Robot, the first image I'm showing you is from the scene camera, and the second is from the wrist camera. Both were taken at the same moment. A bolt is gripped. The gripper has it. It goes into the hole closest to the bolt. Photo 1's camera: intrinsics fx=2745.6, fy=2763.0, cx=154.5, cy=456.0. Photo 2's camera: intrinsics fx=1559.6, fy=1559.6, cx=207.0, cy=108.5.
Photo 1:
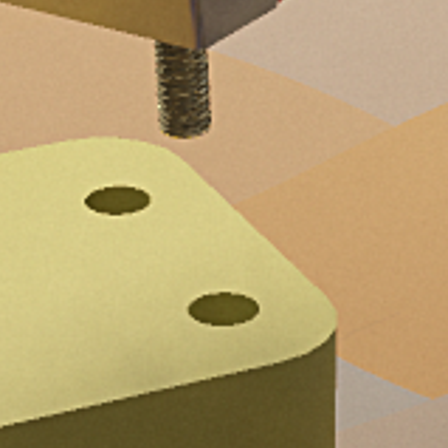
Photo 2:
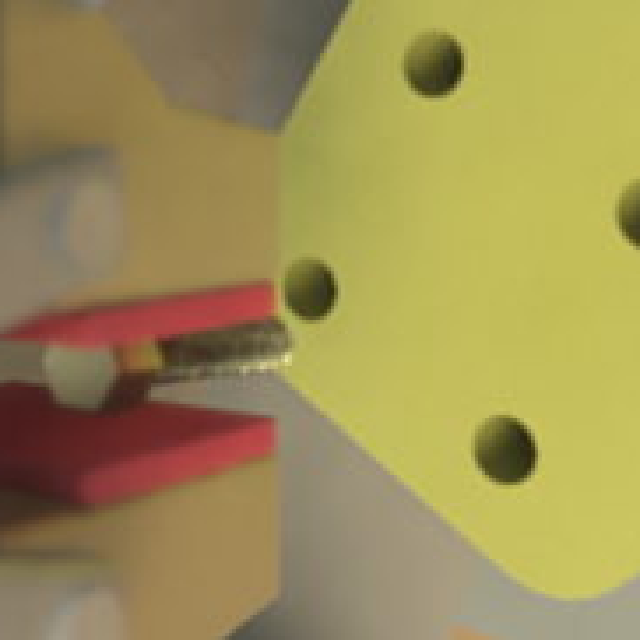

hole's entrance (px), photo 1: (223, 309)
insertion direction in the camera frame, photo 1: [0.02, 0.86, 0.51]
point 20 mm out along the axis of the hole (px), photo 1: (220, 55)
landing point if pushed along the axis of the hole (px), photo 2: (359, 323)
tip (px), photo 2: (272, 342)
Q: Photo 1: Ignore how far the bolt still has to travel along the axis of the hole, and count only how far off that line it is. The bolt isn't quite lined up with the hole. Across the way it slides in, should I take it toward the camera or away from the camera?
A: toward
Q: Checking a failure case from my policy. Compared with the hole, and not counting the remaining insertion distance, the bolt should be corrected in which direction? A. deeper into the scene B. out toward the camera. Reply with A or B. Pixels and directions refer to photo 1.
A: B
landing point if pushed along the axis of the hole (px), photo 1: (188, 280)
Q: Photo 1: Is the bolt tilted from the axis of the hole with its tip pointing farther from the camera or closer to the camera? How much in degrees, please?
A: farther, 3°
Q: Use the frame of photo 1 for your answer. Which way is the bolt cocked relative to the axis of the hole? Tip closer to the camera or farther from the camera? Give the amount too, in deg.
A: farther, 3°
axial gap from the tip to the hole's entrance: 12 mm
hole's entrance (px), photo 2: (309, 289)
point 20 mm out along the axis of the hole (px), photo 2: (158, 315)
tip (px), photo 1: (185, 127)
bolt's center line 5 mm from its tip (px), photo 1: (181, 65)
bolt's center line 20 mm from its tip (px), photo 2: (96, 361)
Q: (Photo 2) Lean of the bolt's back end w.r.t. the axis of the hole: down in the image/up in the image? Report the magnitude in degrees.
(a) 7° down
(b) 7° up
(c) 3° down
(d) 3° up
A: d
